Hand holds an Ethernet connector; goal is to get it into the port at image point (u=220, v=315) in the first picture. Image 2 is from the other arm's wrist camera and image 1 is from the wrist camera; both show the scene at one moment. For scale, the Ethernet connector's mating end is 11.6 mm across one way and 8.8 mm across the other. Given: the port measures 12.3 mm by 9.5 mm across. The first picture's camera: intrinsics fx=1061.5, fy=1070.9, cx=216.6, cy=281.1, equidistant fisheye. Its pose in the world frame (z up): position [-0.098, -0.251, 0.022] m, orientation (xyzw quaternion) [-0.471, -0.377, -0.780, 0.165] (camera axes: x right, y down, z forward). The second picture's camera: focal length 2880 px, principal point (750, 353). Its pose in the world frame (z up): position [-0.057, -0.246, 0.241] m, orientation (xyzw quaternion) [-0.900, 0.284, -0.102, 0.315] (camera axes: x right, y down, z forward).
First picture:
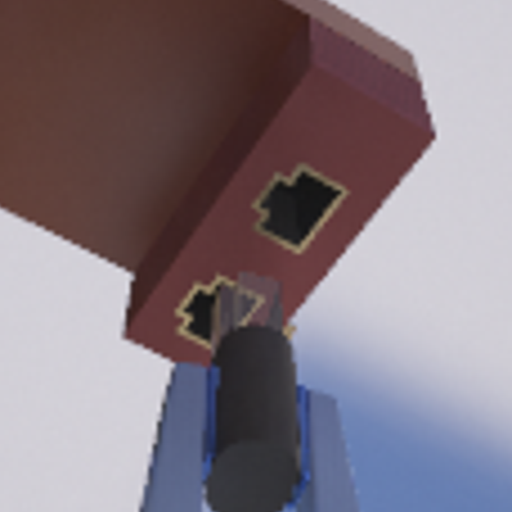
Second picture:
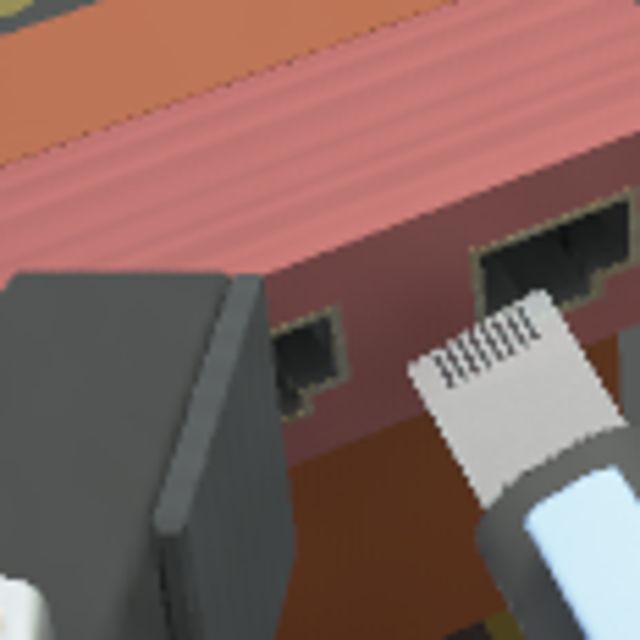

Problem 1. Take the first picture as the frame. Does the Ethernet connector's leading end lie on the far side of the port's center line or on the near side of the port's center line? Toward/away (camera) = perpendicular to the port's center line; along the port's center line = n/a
Near side
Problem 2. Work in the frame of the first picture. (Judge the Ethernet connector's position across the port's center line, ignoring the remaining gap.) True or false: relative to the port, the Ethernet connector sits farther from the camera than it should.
False
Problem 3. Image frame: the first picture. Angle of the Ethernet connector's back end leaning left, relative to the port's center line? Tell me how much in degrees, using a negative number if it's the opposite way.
-1
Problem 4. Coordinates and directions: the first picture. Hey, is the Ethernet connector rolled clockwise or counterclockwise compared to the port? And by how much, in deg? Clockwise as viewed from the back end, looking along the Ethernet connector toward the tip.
Counterclockwise, 16°
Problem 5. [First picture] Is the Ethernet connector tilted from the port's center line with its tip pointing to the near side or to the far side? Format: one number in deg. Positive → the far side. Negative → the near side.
1
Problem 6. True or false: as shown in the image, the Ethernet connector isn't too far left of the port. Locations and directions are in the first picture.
True
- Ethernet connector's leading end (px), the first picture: (250, 304)
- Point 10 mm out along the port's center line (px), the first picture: (218, 353)
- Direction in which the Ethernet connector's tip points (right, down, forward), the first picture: [0.02, -0.57, 0.82]
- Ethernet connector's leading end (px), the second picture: (487, 348)
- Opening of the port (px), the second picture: (556, 257)
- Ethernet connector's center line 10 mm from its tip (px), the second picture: (543, 444)
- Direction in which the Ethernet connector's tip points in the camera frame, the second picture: [-0.45, -0.69, 0.56]
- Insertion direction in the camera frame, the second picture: [-0.48, -0.69, 0.55]
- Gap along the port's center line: 6 mm
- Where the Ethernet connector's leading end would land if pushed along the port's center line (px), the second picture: (452, 292)
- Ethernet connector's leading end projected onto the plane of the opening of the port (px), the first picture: (250, 281)
